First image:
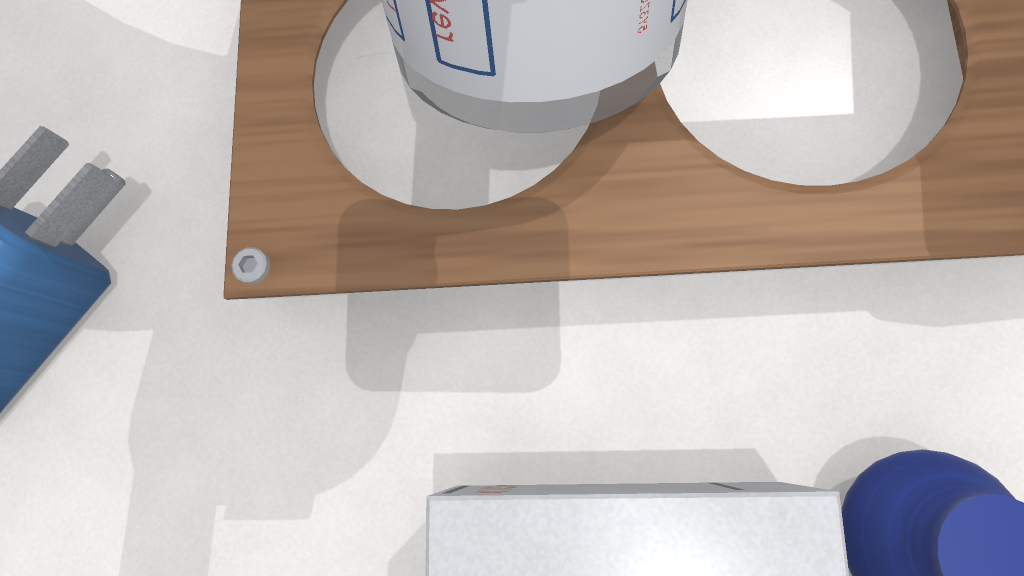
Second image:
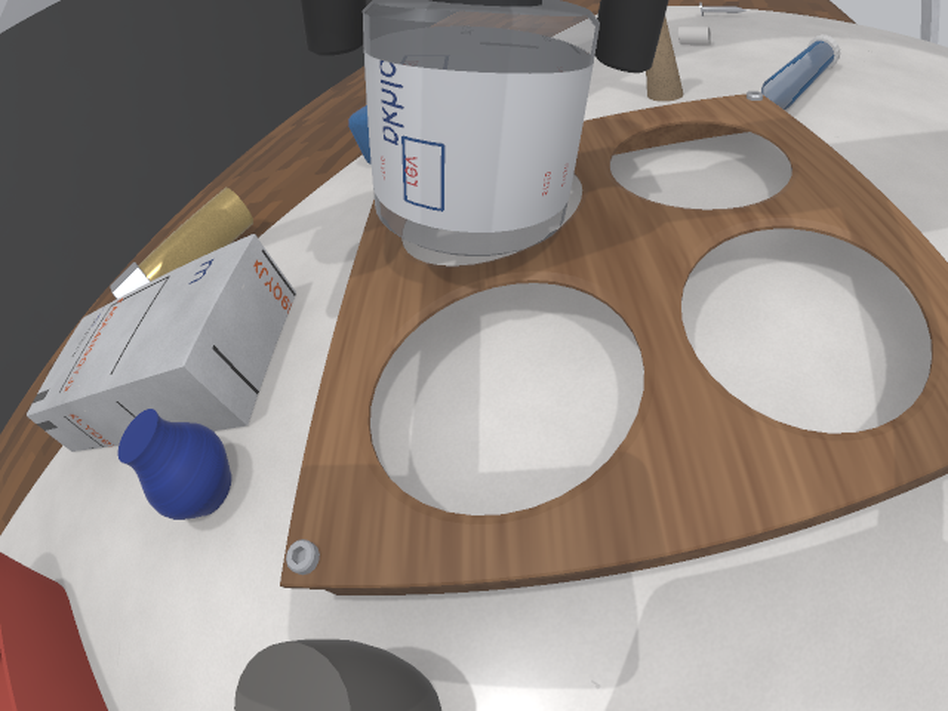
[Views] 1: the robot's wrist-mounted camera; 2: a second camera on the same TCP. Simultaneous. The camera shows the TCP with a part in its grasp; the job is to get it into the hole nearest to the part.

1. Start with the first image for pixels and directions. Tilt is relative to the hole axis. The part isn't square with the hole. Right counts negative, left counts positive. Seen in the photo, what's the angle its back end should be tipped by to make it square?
4°
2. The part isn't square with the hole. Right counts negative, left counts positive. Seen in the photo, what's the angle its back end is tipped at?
-4°
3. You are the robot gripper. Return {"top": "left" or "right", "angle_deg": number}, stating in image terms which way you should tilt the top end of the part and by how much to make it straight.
{"top": "left", "angle_deg": 4}
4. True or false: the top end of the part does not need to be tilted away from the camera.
True
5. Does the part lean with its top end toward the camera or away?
away
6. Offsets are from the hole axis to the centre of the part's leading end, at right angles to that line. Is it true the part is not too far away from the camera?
Yes
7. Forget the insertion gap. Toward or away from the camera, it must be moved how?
Away from the camera
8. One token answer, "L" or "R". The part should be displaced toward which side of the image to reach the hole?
L
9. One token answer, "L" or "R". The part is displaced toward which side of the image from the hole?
R
